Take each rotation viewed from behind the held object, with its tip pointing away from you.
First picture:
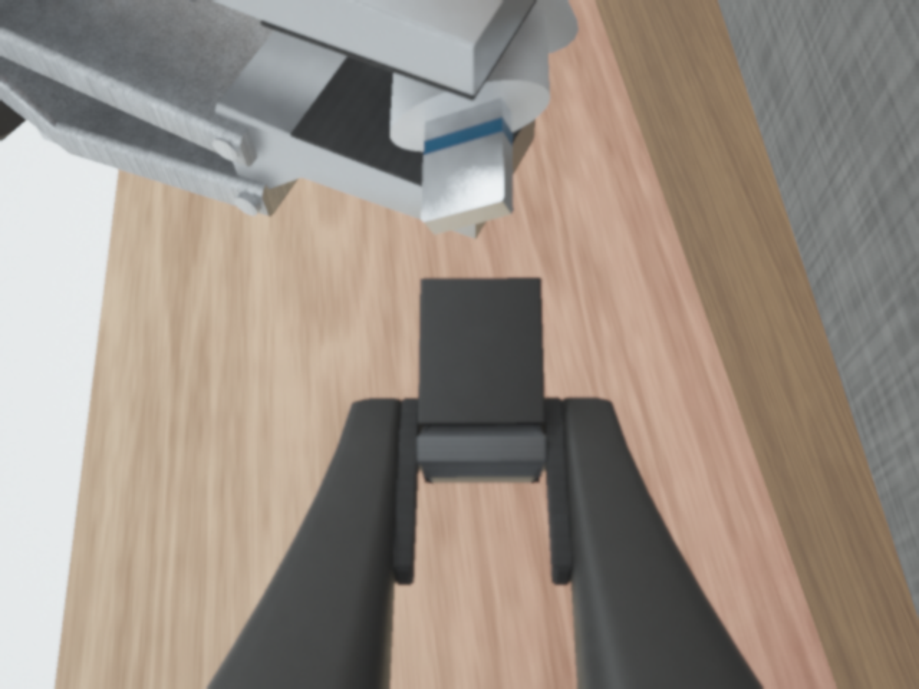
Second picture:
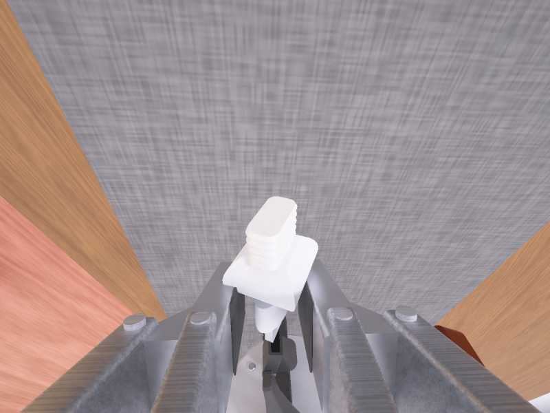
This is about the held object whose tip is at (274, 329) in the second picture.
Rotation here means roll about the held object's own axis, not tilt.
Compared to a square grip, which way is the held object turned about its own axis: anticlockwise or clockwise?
Clockwise

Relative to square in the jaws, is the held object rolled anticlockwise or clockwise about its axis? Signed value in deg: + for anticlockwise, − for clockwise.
-24

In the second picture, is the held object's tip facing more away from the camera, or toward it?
Away
